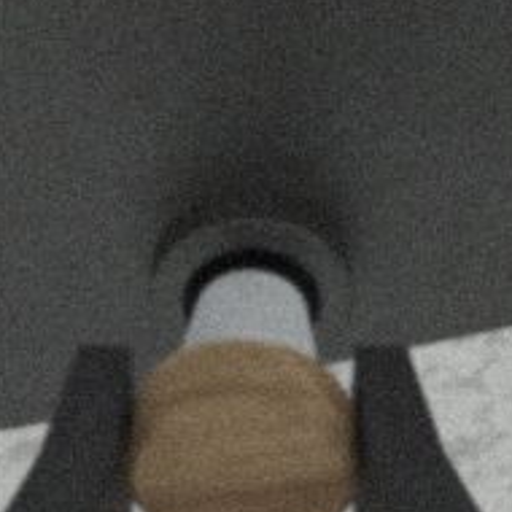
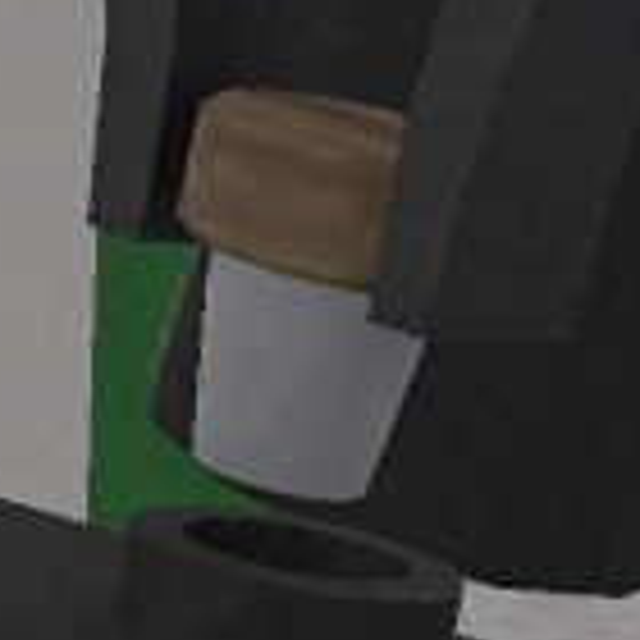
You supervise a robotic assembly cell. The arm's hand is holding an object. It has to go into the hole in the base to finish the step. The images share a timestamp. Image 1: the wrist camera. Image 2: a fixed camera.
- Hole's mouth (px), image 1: (251, 303)
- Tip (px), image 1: (251, 313)
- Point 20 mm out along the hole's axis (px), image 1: (252, 411)
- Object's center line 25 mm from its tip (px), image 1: (241, 462)
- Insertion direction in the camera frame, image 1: [0.00, -0.56, 0.83]
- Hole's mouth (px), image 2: (295, 549)
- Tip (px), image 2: (278, 472)
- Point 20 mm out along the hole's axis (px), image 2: (342, 307)
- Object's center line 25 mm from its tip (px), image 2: (349, 171)
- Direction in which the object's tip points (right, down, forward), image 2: [-0.21, 0.95, 0.22]
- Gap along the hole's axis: 6.5 mm
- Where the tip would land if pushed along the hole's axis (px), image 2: (263, 550)
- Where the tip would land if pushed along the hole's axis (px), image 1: (251, 282)
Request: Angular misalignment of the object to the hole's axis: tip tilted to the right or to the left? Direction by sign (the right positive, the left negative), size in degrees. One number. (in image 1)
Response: 3
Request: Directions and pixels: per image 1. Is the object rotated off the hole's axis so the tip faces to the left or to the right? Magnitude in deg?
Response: Right, 3°
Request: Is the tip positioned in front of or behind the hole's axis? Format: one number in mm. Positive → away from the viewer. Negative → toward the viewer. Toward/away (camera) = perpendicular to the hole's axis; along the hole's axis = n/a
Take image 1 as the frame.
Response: -3.8
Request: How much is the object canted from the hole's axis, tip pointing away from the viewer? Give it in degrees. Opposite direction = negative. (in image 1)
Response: 0
